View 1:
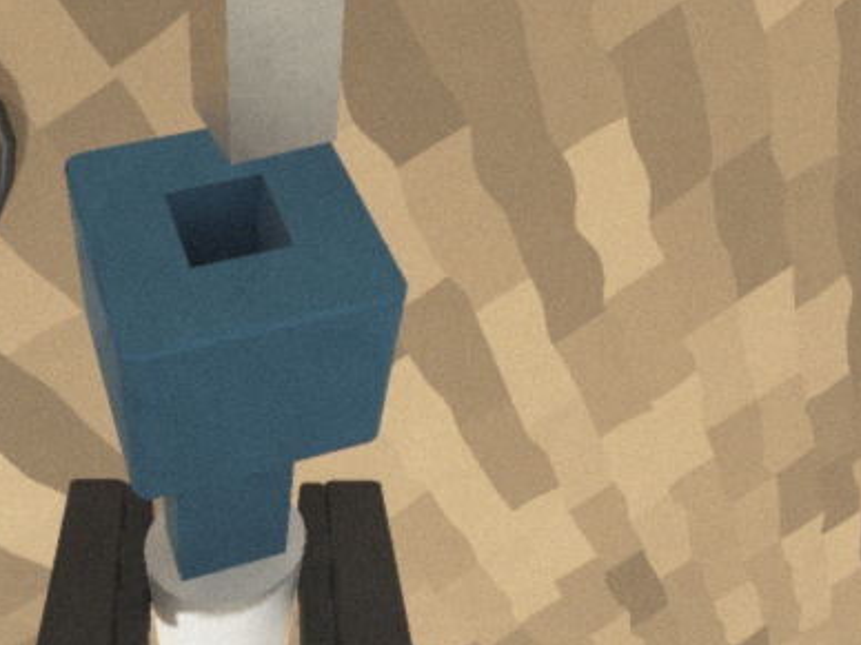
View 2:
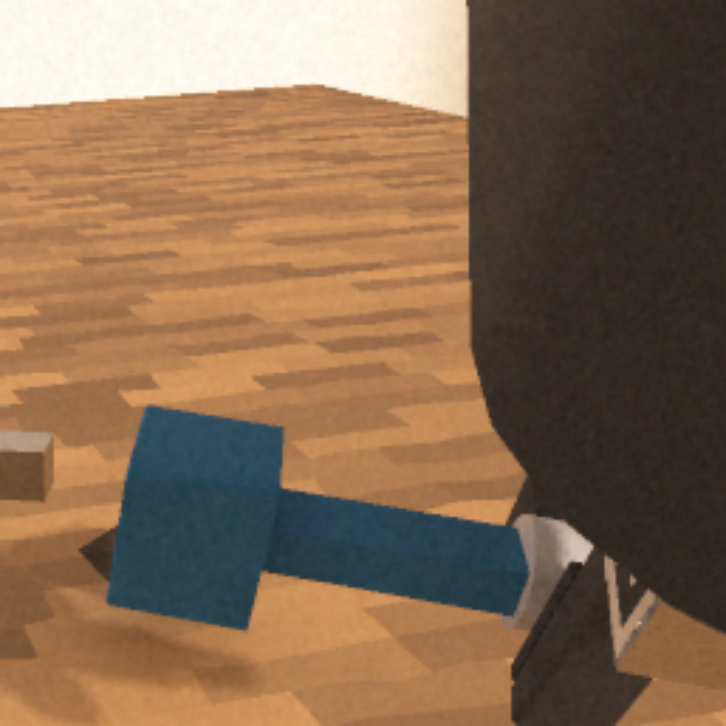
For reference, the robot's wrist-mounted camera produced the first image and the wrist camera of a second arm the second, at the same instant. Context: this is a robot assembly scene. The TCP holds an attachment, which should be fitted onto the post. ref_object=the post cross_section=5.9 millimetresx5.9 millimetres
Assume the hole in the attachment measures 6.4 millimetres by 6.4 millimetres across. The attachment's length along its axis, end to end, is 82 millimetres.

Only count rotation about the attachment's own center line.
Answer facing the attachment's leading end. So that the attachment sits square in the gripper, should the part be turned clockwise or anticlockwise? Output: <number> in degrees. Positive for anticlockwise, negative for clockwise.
-17
